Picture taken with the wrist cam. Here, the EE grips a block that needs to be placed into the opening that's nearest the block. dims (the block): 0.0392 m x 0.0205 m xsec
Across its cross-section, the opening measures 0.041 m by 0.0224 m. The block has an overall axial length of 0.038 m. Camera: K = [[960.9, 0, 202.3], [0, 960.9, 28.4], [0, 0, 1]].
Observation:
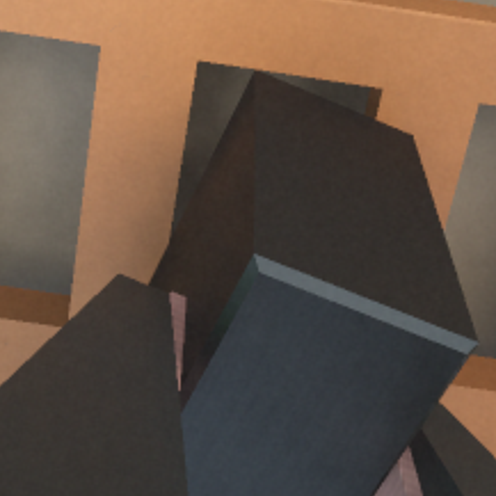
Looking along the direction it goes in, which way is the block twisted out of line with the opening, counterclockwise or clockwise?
It's twisted 14.9° clockwise out of line.
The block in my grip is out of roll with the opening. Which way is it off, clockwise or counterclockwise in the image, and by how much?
Clockwise, by 14.9°.
